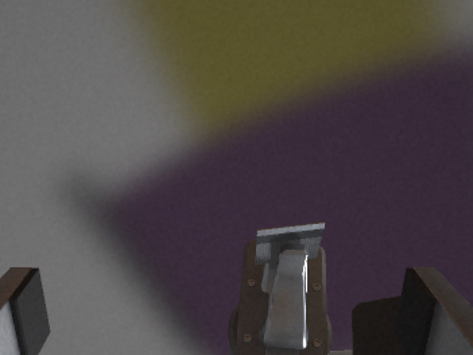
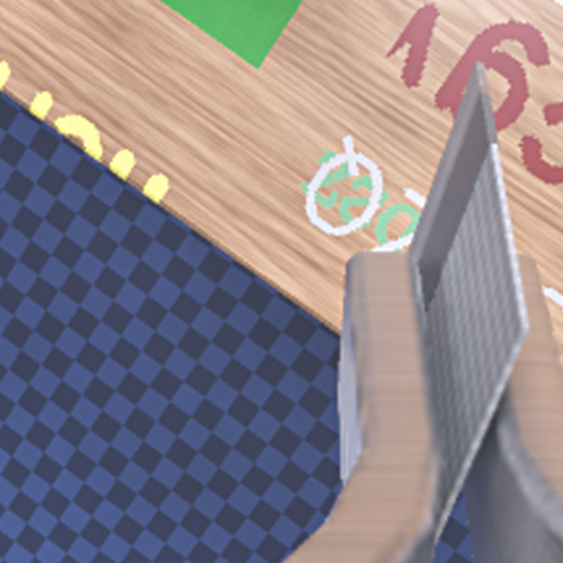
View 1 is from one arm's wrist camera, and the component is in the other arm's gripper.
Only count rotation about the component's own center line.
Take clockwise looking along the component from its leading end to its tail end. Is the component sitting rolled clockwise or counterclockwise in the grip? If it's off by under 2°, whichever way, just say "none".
counterclockwise

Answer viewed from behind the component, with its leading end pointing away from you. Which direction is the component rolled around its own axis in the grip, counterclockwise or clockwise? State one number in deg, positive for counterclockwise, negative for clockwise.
-12.1

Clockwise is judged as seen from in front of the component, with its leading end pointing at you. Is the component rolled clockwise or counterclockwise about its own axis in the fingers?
counterclockwise

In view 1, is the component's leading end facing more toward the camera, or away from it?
toward
